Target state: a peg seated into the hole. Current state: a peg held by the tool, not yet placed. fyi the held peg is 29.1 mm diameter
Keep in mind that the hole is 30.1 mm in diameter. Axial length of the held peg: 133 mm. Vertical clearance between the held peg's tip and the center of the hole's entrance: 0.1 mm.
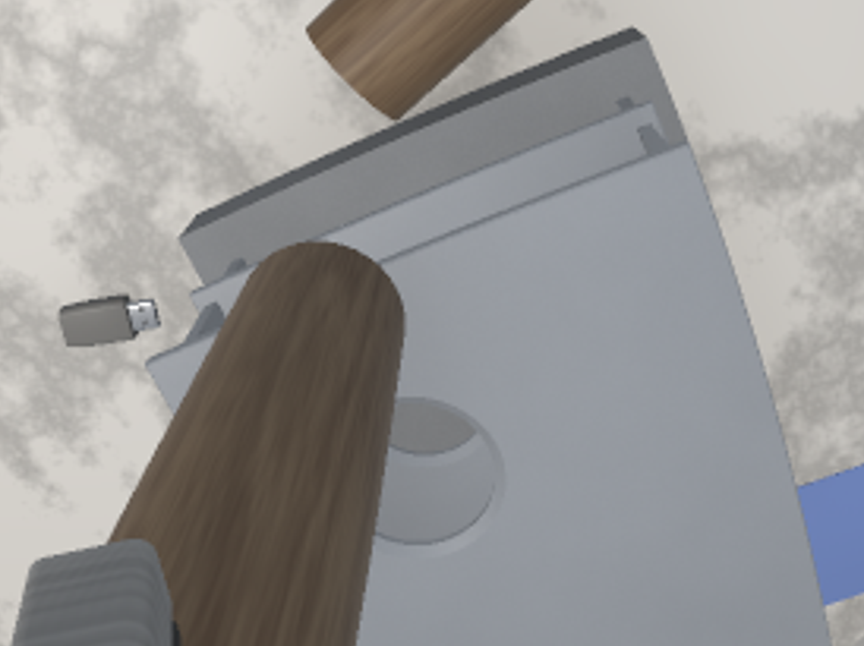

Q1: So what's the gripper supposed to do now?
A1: Move the peg 21.5 mm to the right and 27.5 mm further from the camera. Then push it straight in.
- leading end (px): x=320, y=321
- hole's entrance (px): x=413, y=481
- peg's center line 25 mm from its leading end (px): x=300, y=381
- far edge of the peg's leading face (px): x=308, y=395
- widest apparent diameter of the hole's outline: 163 px
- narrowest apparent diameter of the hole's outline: 141 px
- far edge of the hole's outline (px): x=397, y=548
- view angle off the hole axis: 29.9°
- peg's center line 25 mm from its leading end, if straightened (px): x=300, y=381
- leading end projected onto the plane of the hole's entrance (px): x=321, y=321
